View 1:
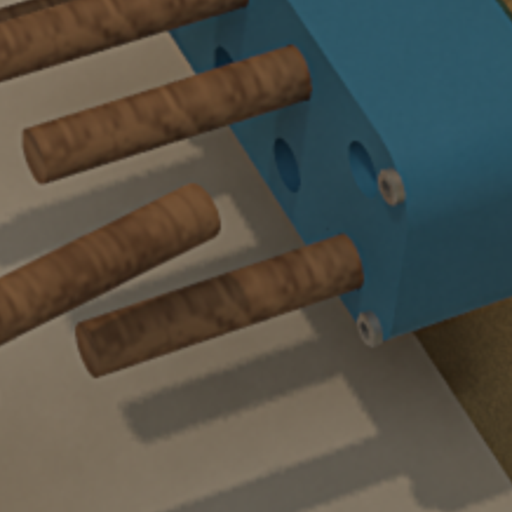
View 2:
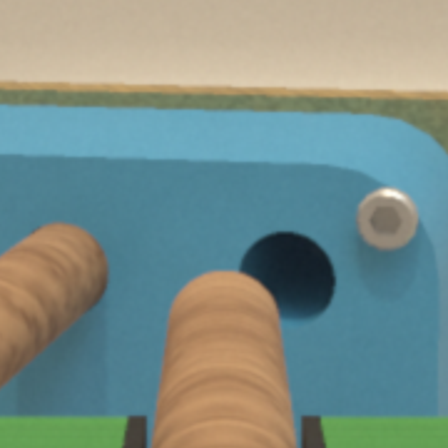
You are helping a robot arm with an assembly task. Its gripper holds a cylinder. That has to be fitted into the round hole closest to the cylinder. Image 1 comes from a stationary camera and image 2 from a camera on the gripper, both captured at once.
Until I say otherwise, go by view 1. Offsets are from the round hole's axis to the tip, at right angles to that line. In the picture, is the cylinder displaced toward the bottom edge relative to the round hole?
No
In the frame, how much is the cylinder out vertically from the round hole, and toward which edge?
1.9 mm, toward the top edge
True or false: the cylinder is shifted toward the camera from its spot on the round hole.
True
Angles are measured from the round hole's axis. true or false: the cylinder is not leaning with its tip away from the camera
false
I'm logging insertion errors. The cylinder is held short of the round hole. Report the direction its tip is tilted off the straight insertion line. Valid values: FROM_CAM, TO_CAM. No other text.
FROM_CAM
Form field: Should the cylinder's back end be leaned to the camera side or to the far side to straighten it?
The back end should be leaned 10° to the far side.
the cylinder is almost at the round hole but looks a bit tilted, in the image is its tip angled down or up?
its tip is angled up.
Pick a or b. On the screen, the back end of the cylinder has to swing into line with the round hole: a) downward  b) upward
b
